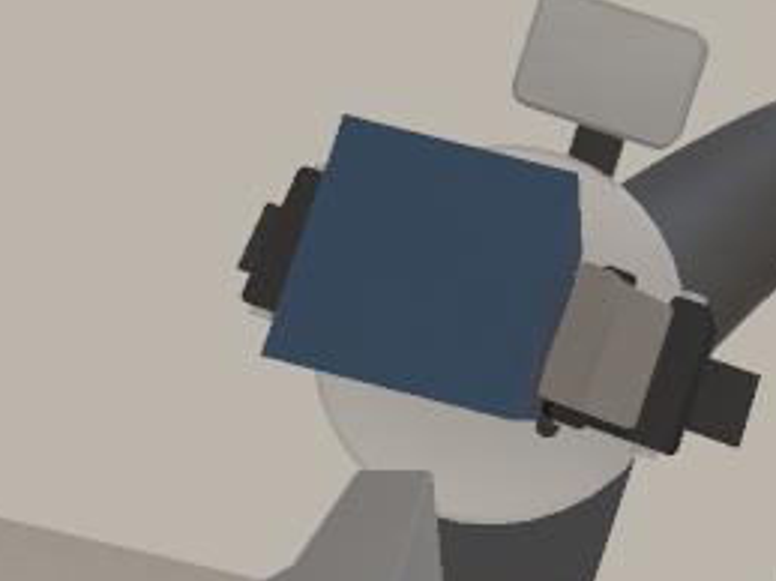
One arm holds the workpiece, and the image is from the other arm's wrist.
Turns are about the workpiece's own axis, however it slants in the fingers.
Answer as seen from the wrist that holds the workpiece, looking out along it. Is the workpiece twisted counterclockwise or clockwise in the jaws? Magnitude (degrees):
5 degrees clockwise

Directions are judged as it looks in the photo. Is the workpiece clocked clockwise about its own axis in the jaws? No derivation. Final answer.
No

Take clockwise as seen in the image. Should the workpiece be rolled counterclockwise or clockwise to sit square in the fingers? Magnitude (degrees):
5 degrees clockwise

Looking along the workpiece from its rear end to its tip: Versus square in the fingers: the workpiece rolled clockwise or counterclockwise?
Clockwise

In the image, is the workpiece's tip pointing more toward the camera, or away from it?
Toward
